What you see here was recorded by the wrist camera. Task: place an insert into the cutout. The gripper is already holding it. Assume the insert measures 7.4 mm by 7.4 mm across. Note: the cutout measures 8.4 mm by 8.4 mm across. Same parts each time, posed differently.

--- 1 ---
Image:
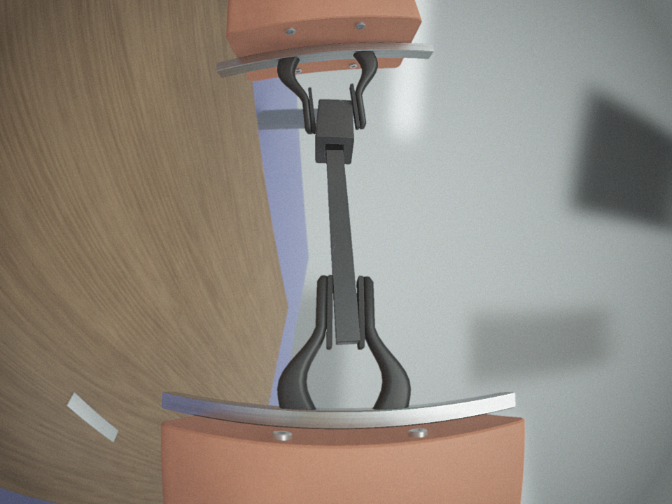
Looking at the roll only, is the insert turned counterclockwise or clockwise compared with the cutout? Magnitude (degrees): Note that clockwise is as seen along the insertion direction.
0°
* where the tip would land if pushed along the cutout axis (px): [334, 149]

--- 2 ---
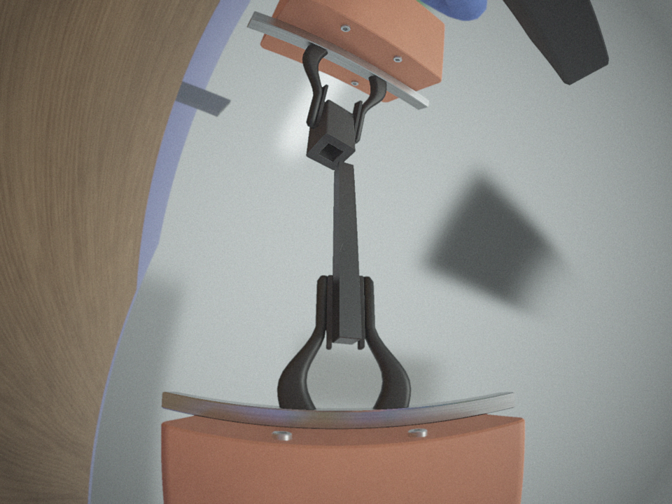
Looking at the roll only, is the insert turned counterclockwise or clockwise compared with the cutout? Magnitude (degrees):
17° counterclockwise
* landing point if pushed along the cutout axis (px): [343, 160]
